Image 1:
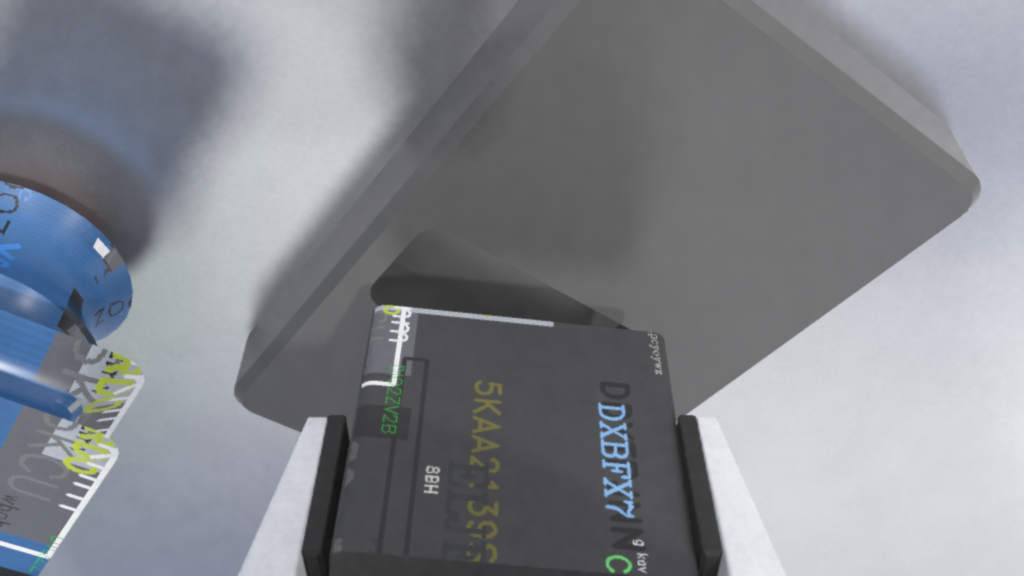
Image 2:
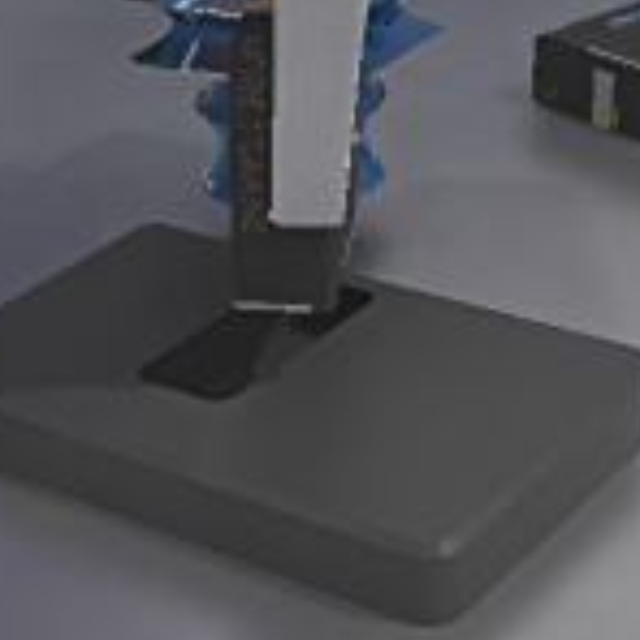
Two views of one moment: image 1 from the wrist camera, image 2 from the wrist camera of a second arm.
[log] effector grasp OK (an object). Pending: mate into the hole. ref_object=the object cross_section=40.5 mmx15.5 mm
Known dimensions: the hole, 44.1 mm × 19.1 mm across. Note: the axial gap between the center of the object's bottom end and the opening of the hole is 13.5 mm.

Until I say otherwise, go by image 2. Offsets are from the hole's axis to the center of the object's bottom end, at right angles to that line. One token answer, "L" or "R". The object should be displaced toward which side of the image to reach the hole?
L
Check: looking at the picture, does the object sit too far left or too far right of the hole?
Too far right
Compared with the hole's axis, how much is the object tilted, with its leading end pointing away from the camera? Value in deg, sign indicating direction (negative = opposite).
-1
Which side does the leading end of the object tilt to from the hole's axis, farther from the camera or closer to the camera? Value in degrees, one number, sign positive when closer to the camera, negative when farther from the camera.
1
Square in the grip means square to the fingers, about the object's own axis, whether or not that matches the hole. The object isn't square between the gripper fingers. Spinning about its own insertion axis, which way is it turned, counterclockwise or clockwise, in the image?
clockwise
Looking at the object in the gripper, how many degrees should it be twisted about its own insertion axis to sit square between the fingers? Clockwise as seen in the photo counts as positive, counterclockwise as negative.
-7°
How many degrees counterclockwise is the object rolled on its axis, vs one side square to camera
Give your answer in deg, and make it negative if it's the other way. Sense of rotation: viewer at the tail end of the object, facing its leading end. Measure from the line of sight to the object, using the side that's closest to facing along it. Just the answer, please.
-7
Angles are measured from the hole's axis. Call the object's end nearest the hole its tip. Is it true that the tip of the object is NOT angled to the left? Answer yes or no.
no
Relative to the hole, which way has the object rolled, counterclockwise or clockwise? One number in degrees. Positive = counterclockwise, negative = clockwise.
29
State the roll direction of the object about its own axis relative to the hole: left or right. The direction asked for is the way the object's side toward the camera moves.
right
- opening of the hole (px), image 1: [514, 322]
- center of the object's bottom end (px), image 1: [514, 357]
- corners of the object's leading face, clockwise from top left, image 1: [372, 303], [667, 333], [643, 406], [369, 380]
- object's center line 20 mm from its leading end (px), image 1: [512, 471]
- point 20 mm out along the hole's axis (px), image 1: [514, 424]
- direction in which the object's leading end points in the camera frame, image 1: [0.01, -0.67, 0.74]
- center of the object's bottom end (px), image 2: [297, 255]
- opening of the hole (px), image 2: [258, 333]
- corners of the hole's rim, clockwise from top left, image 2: [127, 375], [291, 270], [382, 294], [222, 405]
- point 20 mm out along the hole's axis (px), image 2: [251, 218]
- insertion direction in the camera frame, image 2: [0.07, 0.78, 0.62]
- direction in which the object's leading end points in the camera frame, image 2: [0.03, 0.79, 0.61]
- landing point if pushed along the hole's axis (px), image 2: [301, 331]
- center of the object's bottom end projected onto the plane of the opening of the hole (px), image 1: [514, 290]
